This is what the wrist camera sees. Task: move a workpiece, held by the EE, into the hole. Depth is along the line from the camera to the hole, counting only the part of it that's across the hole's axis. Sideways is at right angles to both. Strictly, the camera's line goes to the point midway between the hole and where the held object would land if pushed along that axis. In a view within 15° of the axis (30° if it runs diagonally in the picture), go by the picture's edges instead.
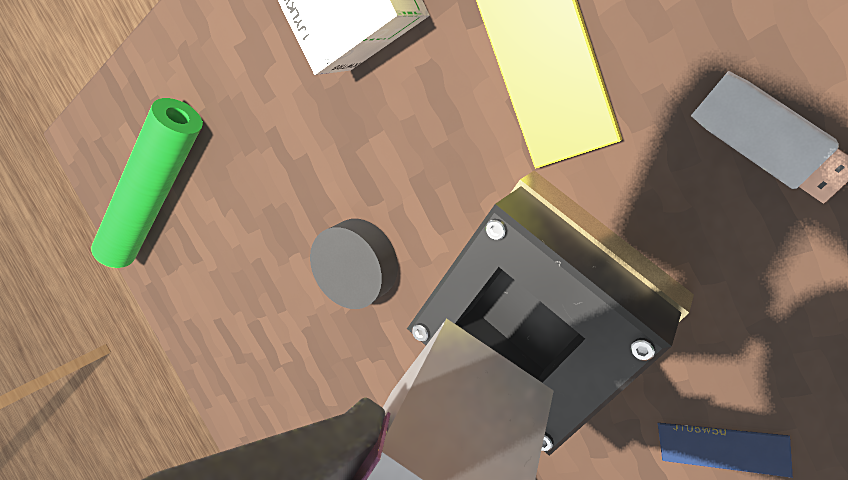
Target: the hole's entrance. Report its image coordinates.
(511, 336)

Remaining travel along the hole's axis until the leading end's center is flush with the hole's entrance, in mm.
37 mm

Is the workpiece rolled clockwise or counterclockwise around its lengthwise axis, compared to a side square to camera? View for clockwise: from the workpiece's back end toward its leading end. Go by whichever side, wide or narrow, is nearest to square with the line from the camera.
clockwise

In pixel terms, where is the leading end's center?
(468, 390)

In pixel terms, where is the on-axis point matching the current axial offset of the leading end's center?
(465, 394)

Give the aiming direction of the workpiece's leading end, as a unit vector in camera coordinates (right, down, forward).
[0.32, -0.44, 0.84]

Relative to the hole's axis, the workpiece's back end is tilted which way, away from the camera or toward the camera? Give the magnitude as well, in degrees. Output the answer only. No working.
1 deg away

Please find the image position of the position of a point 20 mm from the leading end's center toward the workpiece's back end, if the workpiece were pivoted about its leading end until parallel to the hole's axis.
(435, 431)

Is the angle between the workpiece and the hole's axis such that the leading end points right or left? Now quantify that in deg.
12 deg left

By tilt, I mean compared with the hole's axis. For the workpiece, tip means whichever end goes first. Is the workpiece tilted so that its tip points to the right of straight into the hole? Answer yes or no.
no

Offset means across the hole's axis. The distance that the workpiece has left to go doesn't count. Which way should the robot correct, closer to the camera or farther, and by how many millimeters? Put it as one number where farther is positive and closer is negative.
+2 mm

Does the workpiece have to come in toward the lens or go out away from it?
out

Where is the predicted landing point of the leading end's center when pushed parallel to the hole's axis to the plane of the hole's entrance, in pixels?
(514, 333)
